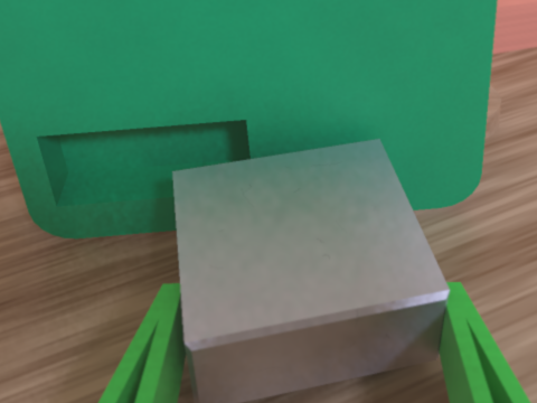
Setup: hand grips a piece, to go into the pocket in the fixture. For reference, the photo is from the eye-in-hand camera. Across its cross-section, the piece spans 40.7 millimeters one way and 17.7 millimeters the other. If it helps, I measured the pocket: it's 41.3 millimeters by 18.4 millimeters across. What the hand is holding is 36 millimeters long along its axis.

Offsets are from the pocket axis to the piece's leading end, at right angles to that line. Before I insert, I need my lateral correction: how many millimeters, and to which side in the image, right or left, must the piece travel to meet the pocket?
26 mm, left
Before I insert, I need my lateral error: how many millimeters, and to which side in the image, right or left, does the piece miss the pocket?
26 mm, right
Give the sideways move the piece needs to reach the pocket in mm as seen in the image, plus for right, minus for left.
-26 mm
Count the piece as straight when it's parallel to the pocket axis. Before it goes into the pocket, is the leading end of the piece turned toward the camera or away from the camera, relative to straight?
toward
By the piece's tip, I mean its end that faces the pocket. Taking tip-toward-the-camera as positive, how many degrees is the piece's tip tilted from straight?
3 degrees
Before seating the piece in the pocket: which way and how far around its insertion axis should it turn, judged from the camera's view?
counterclockwise 2°
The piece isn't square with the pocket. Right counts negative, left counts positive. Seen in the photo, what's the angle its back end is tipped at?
-9°
